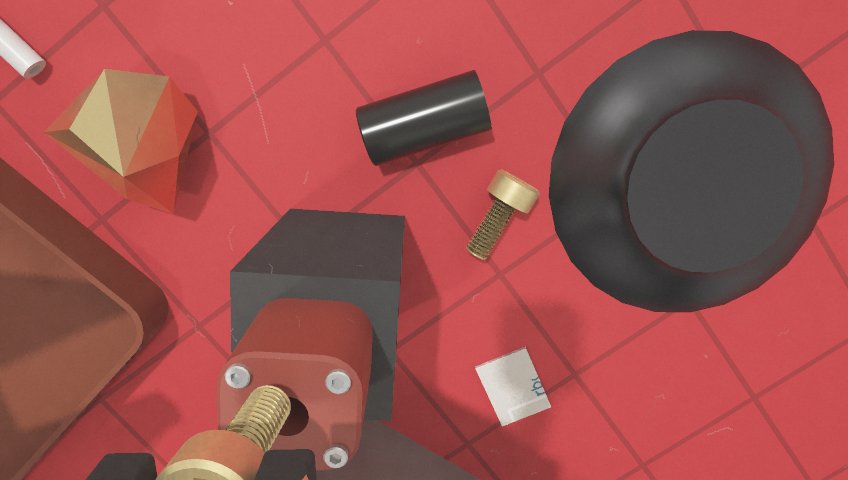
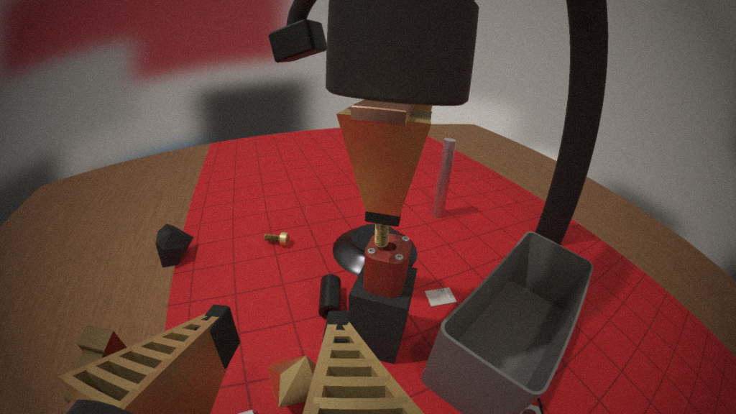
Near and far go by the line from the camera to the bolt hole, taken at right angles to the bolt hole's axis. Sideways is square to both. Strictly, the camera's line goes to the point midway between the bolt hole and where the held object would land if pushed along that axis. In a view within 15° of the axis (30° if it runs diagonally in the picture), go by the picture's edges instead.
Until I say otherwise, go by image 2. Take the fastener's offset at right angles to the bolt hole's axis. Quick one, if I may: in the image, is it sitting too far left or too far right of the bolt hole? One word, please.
left
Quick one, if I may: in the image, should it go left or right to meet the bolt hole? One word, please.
right
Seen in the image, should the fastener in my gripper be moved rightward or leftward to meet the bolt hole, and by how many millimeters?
Rightward, 6 mm
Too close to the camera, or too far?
Too close.
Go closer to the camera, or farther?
Farther.
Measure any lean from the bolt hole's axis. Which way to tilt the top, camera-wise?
Away from the camera.
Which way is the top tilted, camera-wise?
Toward the camera.
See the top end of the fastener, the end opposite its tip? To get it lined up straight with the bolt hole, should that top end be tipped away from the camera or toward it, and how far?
Away from the camera, 5.8 degrees.
